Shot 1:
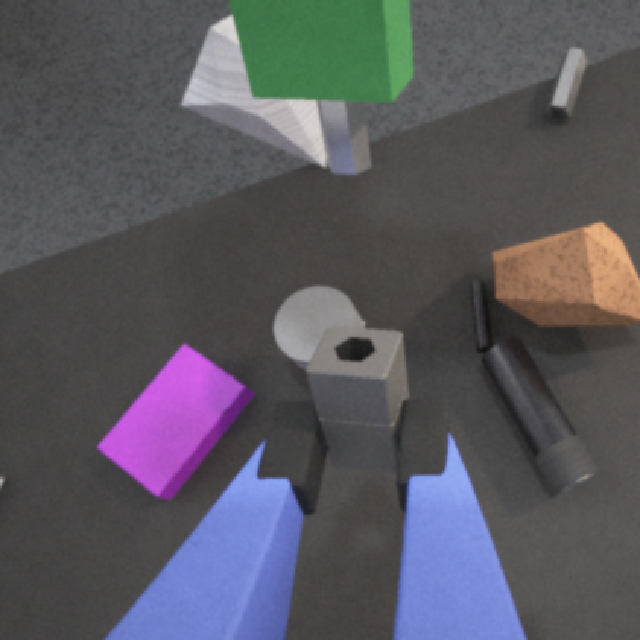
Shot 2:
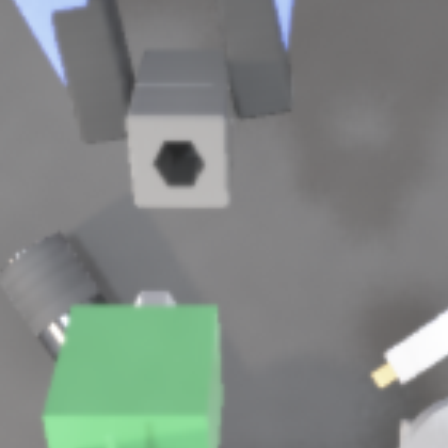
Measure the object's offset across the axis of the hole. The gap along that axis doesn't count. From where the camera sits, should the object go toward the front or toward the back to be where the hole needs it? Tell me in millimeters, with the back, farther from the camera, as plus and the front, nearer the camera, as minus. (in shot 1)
-5.7 mm

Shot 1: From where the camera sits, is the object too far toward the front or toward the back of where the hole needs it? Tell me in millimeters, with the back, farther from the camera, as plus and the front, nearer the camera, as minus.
+5.7 mm

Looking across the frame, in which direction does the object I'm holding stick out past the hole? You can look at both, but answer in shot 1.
To the right.

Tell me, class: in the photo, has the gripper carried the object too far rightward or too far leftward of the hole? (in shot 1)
It has carried it too far rightward.

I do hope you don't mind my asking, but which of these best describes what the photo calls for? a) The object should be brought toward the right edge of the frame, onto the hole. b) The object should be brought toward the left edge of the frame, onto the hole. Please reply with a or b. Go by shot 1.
b
